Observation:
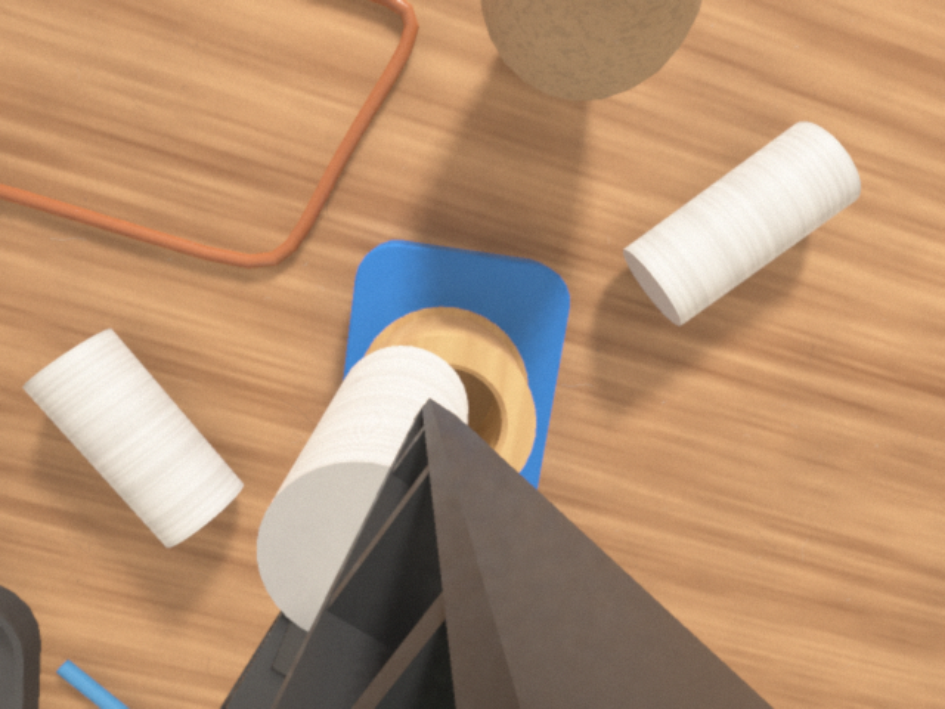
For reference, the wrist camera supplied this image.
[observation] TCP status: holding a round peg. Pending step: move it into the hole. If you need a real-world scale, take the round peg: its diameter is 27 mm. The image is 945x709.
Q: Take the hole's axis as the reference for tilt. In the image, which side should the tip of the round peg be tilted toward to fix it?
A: Left

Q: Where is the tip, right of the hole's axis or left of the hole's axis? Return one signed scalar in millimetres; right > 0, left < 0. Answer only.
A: -9.4

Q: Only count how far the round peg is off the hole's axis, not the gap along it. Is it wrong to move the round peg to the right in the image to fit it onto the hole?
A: No

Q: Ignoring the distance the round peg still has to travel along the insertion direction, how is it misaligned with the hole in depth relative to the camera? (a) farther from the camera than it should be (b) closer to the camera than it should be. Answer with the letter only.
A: b

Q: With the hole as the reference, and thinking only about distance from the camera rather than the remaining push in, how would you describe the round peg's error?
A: Closer to the camera than the target

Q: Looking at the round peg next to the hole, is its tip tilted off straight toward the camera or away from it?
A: Its tip is tilted off toward the camera.

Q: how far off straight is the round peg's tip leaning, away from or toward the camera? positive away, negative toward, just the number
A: -3°
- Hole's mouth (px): (444, 425)
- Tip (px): (403, 408)
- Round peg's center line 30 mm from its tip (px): (386, 467)
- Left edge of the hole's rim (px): (386, 423)
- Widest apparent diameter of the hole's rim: 116 px
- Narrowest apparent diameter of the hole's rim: 110 px
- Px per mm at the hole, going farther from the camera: 4.0
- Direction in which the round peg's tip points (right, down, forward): [0.00, -0.26, 0.97]
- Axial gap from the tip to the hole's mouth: 19.8 mm
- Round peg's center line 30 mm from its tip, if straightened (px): (396, 459)
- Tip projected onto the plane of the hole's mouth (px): (406, 384)
